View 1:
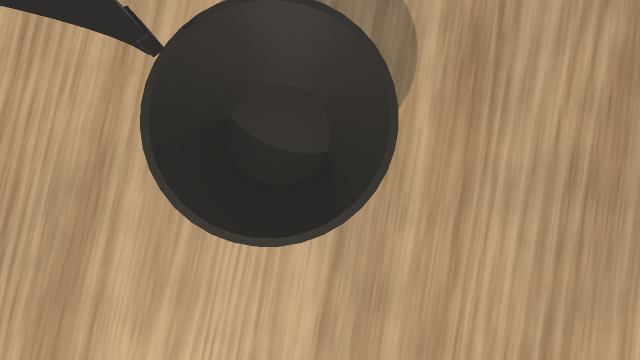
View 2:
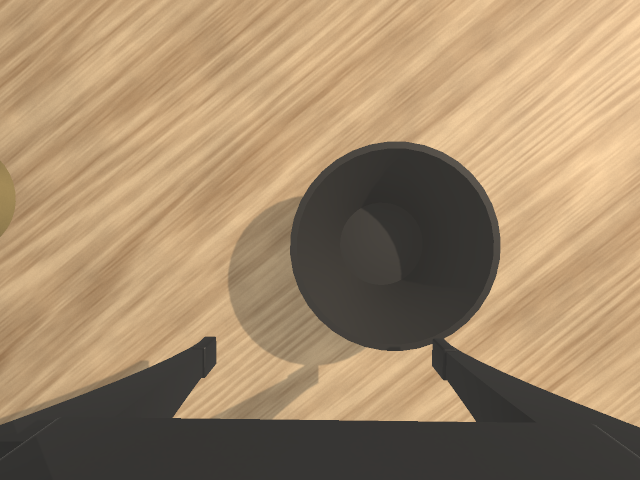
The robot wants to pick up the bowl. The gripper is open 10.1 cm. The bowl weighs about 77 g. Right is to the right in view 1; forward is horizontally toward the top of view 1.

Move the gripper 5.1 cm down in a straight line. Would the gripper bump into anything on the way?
Yes
